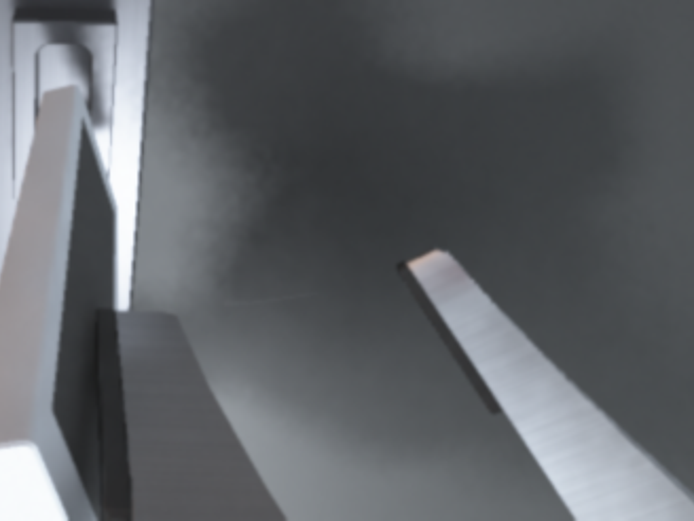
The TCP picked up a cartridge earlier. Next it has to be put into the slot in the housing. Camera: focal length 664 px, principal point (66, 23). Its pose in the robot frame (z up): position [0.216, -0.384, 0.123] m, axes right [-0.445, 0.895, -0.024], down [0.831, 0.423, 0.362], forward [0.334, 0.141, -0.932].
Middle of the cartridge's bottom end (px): (81, 152)
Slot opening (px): (62, 117)
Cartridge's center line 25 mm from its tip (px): (71, 258)
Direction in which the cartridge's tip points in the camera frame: [0.07, -0.35, 0.93]
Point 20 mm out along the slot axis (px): (58, 183)
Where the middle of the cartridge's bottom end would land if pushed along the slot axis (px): (81, 116)

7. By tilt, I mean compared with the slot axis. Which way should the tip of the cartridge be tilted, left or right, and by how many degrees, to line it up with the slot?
Left, 3 degrees

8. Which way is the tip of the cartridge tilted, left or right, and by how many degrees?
Right, 3 degrees

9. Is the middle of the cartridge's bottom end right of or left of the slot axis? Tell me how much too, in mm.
3.4 mm right

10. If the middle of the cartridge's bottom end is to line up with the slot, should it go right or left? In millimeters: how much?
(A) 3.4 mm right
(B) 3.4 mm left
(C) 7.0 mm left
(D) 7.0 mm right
B

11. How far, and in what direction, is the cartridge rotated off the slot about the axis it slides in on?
18 degrees counterclockwise

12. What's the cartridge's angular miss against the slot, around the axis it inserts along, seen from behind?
18 degrees counterclockwise

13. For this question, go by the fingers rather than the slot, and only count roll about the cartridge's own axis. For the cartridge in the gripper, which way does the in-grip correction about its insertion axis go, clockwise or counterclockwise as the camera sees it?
clockwise

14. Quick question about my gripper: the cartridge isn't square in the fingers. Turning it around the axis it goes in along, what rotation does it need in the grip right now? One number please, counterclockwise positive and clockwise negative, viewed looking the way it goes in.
-18°

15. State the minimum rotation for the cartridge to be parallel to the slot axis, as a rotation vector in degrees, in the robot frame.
[-3, -1, 0]

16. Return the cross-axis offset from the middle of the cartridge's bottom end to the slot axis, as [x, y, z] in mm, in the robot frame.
[1.7, -3.0, 0.0]

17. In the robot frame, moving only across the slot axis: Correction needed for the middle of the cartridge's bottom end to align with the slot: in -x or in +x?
+x

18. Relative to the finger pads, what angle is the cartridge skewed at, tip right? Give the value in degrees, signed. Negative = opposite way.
3
